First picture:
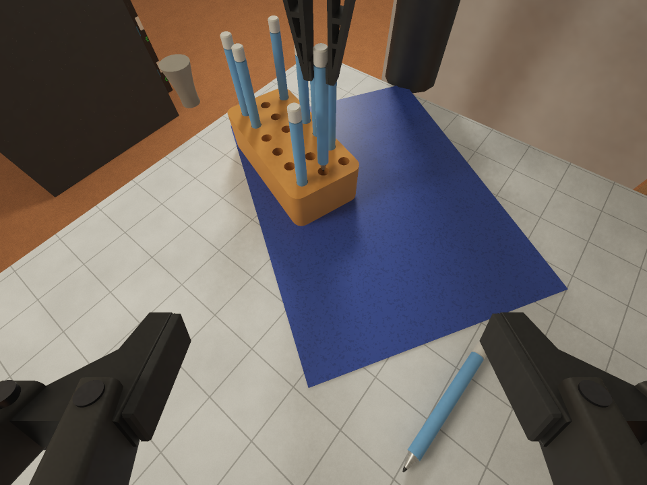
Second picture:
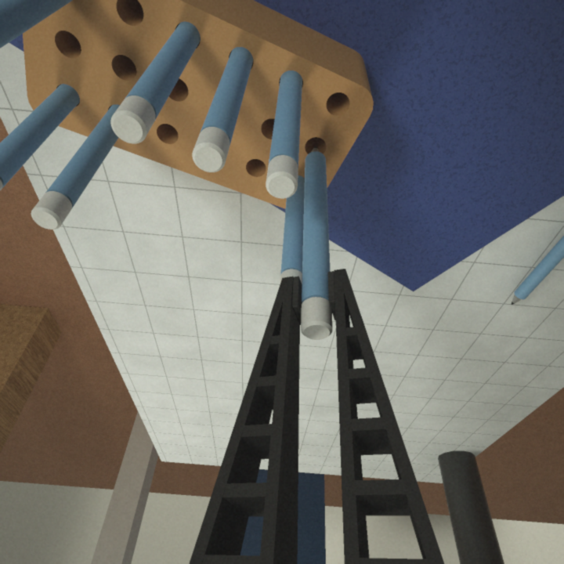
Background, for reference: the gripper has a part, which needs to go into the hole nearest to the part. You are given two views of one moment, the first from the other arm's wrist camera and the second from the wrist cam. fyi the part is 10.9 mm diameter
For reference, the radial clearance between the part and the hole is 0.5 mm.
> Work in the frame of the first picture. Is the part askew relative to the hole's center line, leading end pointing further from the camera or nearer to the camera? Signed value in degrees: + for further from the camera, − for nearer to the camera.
0

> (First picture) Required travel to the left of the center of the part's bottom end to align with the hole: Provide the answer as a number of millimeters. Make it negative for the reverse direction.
-0.1
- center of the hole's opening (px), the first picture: (323, 171)
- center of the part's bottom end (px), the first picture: (323, 171)
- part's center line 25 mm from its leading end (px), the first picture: (322, 153)
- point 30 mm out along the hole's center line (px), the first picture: (322, 149)
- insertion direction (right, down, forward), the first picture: [0.02, 0.50, 0.87]
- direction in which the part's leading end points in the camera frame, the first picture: [0.02, 0.50, 0.87]
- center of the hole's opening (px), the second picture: (315, 147)
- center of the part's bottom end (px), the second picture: (315, 147)
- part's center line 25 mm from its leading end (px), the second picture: (315, 172)
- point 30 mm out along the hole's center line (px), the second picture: (315, 178)
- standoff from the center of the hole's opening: 0.2 mm
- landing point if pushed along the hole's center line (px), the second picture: (315, 147)
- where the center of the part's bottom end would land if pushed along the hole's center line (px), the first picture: (323, 171)
